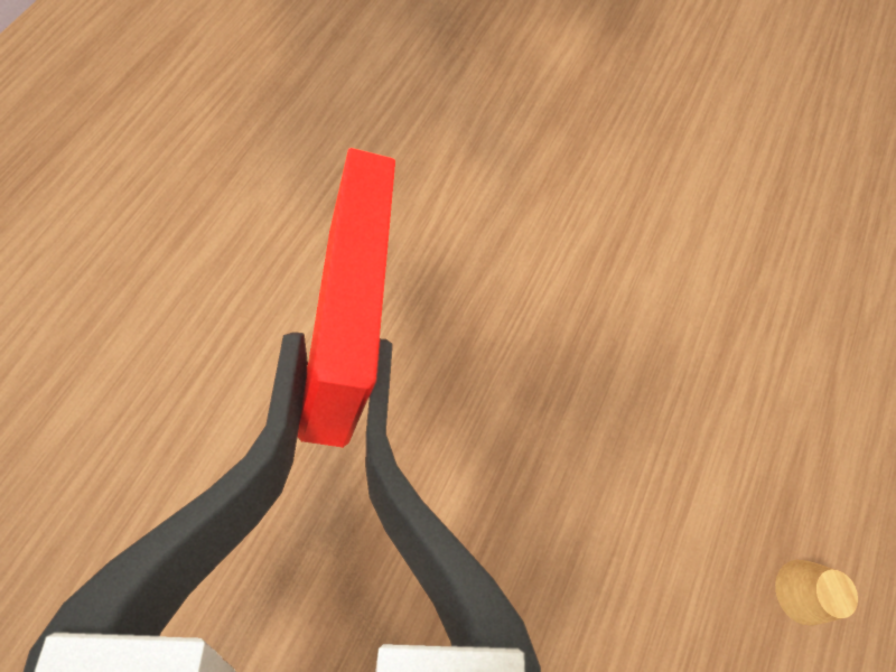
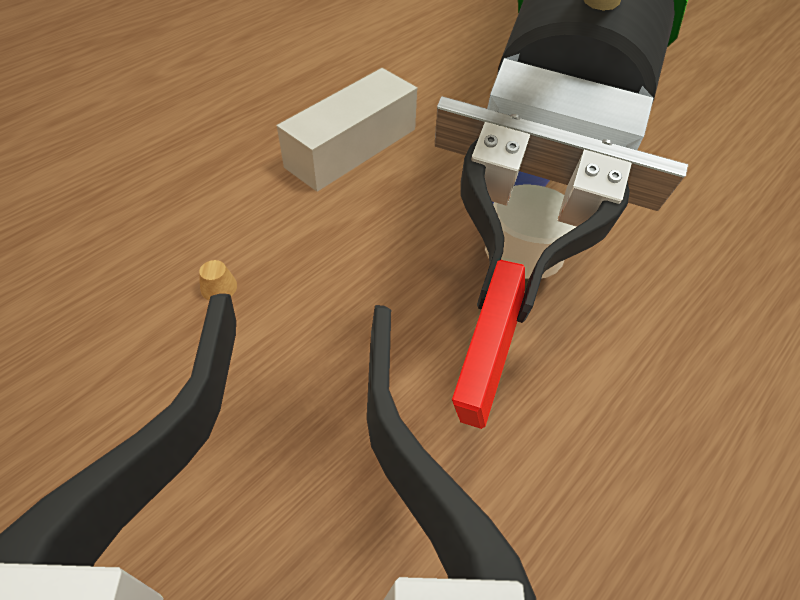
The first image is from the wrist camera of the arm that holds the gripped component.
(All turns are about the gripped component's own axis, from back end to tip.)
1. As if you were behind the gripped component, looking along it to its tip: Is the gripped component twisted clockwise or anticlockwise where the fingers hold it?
Clockwise
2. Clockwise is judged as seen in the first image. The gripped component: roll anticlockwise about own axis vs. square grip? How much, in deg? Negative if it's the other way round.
-11
